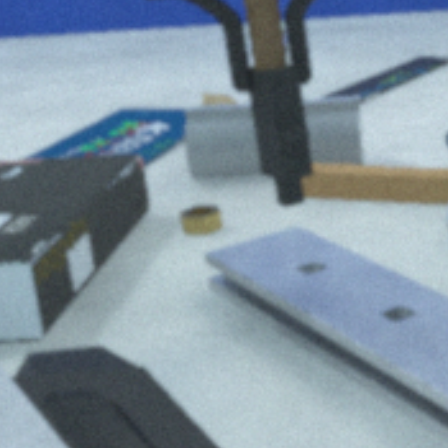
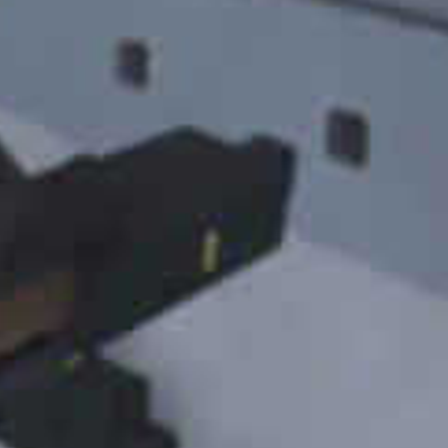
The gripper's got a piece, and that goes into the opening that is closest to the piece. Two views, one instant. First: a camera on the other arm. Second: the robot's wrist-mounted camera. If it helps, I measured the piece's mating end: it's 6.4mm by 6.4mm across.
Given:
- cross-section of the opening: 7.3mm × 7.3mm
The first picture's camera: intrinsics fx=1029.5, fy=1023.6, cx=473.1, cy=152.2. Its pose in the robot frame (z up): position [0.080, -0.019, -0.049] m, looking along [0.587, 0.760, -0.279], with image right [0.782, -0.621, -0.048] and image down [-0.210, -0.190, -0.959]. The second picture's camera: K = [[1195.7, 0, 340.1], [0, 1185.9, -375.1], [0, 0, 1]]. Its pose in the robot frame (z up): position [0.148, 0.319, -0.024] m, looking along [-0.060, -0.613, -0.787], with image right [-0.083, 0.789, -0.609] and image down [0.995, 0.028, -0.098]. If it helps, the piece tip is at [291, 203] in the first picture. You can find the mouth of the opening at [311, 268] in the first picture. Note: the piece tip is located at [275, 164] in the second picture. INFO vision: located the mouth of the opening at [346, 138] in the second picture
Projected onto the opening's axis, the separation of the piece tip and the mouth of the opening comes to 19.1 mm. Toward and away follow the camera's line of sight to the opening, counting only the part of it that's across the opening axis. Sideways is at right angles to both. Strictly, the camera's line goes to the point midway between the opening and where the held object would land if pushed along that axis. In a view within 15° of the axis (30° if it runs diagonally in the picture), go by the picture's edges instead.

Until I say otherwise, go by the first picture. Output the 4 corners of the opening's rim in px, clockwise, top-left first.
[293, 268], [316, 261], [329, 267], [307, 275]
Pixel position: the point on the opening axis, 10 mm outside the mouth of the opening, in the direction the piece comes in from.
[308, 234]
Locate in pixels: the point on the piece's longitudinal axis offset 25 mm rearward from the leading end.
[278, 115]
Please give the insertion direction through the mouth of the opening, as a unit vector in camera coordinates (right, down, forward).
[0.05, 0.96, 0.28]
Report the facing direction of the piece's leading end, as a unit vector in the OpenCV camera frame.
[0.10, 0.97, 0.23]
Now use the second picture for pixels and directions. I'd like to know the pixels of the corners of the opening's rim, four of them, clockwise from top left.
[327, 103], [370, 117], [366, 173], [323, 157]
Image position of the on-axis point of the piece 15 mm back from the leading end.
[195, 201]
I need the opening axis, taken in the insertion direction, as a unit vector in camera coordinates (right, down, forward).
[0.61, 0.10, 0.79]
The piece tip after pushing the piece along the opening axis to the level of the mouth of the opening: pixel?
[369, 127]
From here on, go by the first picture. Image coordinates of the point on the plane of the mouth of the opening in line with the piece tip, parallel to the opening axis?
[298, 266]
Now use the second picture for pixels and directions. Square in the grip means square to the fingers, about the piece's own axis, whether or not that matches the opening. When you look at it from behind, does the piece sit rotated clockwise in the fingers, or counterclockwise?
counterclockwise
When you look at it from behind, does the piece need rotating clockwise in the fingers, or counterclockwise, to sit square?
clockwise
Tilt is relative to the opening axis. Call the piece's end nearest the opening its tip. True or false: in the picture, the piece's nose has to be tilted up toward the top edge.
False
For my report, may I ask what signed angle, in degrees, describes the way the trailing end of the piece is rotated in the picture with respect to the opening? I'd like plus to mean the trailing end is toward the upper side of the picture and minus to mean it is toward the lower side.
-2°
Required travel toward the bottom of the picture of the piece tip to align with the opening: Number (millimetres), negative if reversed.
0.2
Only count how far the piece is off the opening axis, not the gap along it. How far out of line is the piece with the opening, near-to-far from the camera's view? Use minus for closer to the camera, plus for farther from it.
-4.3 mm
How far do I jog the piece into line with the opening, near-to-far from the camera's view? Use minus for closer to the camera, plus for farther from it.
+4.3 mm
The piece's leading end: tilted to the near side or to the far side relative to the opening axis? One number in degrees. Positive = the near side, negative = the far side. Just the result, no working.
-4
